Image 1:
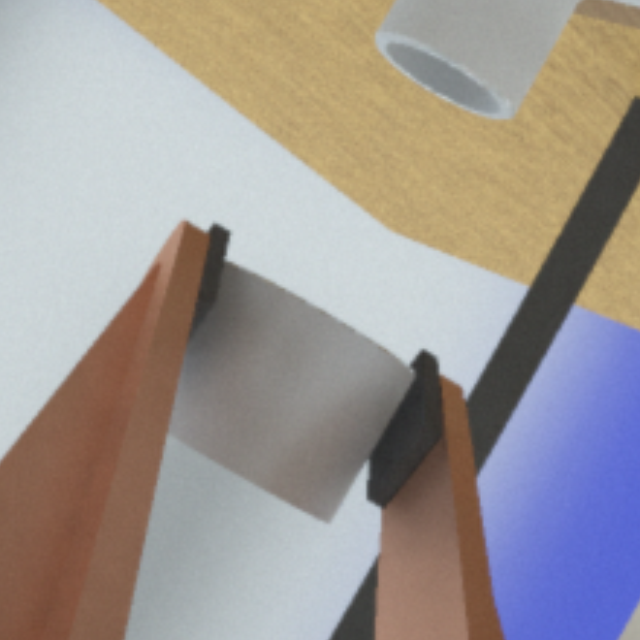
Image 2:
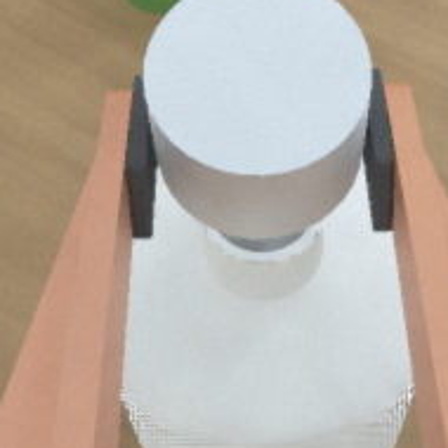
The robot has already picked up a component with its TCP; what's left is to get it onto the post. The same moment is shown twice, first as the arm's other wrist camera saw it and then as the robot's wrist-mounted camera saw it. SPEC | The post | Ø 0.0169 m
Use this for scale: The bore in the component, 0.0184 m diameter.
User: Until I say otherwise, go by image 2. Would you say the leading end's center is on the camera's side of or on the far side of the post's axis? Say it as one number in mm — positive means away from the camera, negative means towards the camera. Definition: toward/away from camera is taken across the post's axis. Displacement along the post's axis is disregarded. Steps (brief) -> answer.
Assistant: Image 2: leading end at [259, 144], post at [262, 203]
Image 1: leading end at [316, 316], post at [442, 78]
Let g be the gap along the axis, d the offset away from image 2's camera, and s the offset to the right in image 2
s ≈ -0.1 mm
In image 2 it looks 6.6 mm out along the axis: 0.39 g + 0.92 d = 6.6
In image 1 it looks 26.7 mm out along the axis: 0.97 g + 0.23 d - 0.05 s = 26.7
Solving: g = 28.7 mm, d = -5.0 mm
=> -5.0
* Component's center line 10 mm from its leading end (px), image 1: [266, 403]
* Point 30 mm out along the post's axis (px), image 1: [298, 326]
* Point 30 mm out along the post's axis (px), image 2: [258, 99]
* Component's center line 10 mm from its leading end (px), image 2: [258, 103]
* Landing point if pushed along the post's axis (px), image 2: [262, 238]
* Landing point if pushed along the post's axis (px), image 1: [456, 74]
